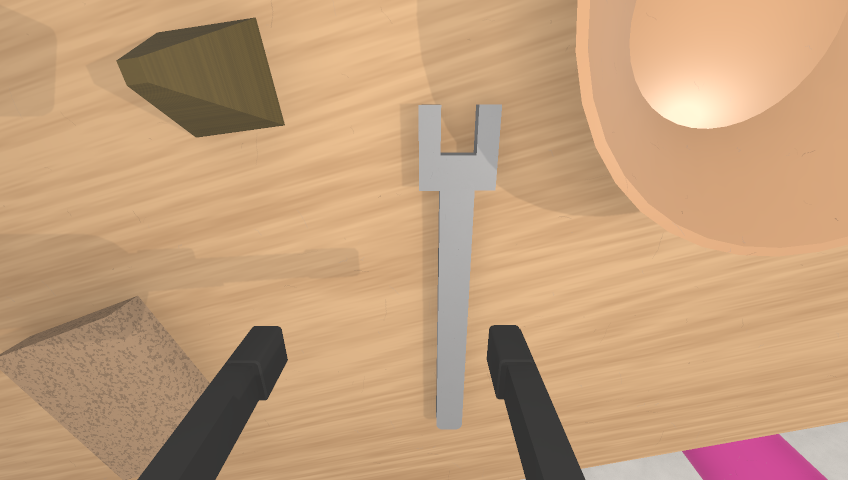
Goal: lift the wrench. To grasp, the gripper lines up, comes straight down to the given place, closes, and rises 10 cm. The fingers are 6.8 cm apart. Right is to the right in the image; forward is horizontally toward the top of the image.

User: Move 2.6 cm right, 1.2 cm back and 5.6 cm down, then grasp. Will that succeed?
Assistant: No.

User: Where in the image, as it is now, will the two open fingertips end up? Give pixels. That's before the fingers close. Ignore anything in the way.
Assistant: (383, 289) and (518, 288)

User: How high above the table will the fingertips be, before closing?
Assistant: 1.5 cm

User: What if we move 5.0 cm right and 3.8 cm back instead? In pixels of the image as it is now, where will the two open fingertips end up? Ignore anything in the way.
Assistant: (432, 423) and (611, 423)
